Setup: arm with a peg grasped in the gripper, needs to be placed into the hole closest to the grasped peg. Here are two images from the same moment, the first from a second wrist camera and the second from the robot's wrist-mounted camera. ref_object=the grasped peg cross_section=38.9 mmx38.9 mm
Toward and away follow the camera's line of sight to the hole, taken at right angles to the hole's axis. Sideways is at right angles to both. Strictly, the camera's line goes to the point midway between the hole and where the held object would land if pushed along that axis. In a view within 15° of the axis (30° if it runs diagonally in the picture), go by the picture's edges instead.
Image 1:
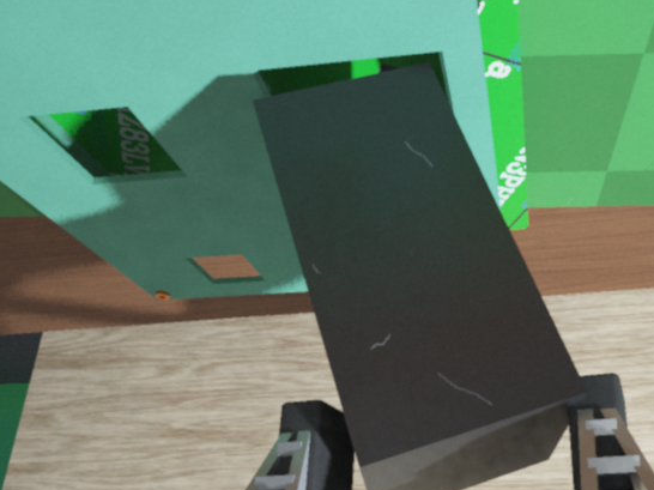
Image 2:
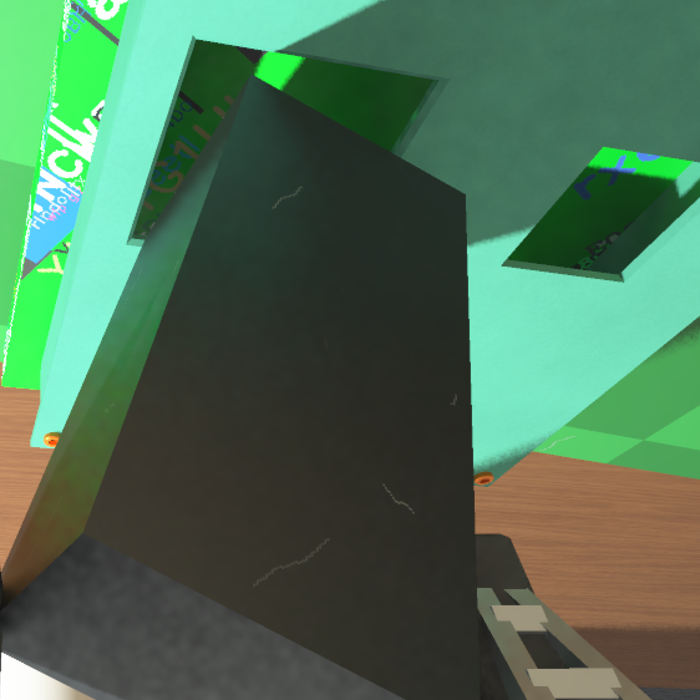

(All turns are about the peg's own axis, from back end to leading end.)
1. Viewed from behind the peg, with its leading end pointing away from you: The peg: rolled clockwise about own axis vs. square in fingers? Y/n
yes
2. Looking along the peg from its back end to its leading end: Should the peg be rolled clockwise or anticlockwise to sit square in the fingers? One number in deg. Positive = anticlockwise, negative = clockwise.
20
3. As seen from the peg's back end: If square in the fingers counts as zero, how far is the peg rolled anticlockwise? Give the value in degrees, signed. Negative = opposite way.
-20
